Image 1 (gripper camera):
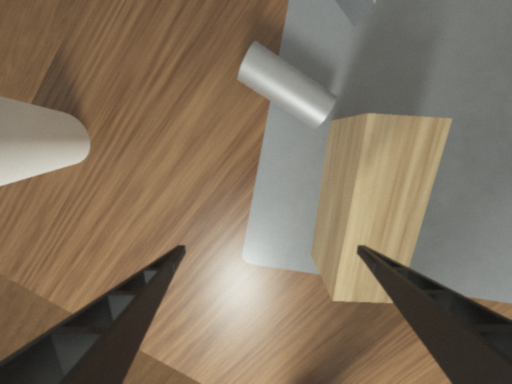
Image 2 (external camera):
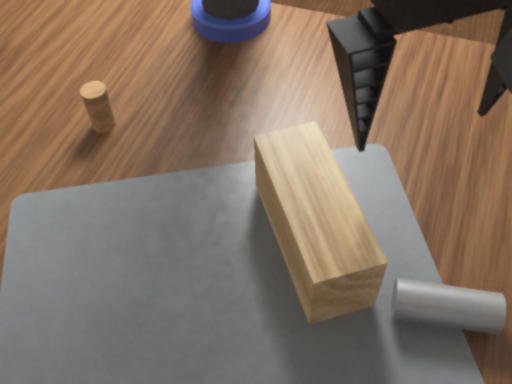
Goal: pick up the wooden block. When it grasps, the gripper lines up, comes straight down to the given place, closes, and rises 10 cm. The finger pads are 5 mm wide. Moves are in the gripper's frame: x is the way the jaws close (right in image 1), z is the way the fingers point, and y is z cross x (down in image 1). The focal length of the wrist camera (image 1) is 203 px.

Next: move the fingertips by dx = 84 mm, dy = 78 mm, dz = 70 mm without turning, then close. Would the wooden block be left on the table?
Yes.

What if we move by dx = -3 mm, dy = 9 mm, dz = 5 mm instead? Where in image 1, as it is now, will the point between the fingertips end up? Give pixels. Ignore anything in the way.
(265, 259)

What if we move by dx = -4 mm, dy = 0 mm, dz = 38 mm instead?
(261, 221)

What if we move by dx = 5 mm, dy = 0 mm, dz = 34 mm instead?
(274, 223)

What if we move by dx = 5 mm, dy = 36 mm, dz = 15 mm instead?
(275, 285)

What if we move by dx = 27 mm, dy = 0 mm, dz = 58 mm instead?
(298, 211)

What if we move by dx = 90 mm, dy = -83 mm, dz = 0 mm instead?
(480, 80)

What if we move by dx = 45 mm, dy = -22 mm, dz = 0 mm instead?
(360, 211)

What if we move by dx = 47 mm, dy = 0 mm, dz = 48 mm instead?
(326, 215)
